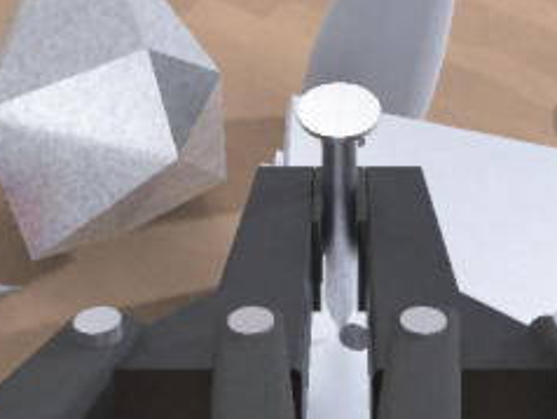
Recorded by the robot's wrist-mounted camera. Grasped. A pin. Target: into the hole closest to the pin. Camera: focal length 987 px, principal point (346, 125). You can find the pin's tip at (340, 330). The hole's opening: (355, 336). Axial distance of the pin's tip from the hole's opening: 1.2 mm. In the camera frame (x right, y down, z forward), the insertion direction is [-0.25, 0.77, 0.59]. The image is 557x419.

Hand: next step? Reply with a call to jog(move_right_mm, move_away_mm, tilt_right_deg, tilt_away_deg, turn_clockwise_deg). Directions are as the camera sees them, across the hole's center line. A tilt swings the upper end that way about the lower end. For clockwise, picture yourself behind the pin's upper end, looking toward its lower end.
jog(2.5, 1.0, 13, 8, 0)
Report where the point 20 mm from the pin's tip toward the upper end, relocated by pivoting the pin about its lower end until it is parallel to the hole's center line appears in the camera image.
(374, 240)
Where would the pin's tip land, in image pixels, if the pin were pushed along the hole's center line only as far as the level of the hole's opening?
(338, 335)
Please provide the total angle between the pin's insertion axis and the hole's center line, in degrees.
15
